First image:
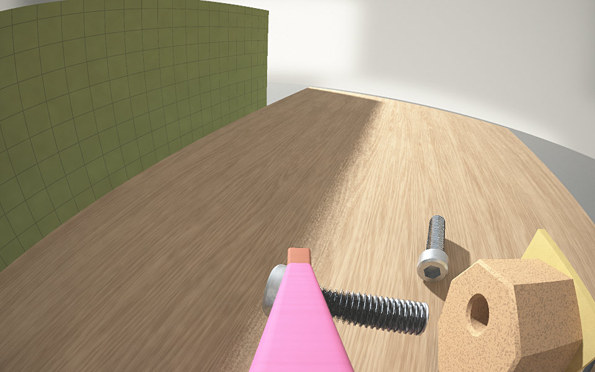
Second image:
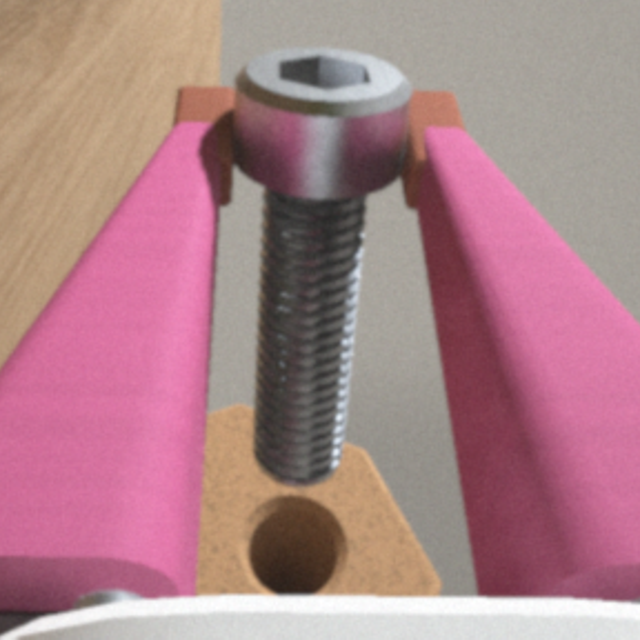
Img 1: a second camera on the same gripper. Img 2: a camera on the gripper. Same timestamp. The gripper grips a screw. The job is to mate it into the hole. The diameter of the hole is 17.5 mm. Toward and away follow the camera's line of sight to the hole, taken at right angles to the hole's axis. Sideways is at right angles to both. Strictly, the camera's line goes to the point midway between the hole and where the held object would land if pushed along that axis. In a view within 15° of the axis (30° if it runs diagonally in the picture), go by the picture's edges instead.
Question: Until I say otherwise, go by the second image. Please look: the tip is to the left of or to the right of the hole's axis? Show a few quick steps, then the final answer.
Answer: Tip at [296, 452], hole at [293, 546]
Gap along the axis ≈ 29.4 mm
Pushed straight in, it lands at [289, 548]
Its miss has a component of 3.3 px to the left
Scale that way ≈ 5.18 px/mm
Offset = 3.3 / 5.18 = 0.6 mm
Final answer: Left
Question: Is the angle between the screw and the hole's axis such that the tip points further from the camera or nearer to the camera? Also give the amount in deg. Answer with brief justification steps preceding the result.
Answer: If it were straight, the screw would be seen about 35° from end-on
It's seen about 44° from end-on
Its tail end leans 44 - 35 = 9° further from the camera, so its tip points nearer to the camera
Final answer: Nearer, 9°
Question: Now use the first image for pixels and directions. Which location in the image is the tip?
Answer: [423, 319]
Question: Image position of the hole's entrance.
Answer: [476, 315]
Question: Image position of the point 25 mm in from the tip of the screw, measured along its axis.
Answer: [370, 311]
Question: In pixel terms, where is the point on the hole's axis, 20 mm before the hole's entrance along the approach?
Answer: [441, 317]
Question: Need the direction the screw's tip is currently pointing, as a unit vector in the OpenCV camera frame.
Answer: [0.96, 0.18, -0.20]
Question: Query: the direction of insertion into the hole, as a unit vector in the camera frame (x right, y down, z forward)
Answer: [0.99, 0.10, -0.08]
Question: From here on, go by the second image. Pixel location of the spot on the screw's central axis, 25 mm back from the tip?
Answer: [305, 336]
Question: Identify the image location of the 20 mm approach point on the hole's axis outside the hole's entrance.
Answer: [298, 483]
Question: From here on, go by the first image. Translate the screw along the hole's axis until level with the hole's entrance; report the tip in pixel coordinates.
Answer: [476, 316]
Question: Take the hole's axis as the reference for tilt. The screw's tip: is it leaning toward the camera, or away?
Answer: toward
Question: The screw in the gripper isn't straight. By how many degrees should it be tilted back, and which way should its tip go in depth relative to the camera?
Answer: 4°, tip away from the camera
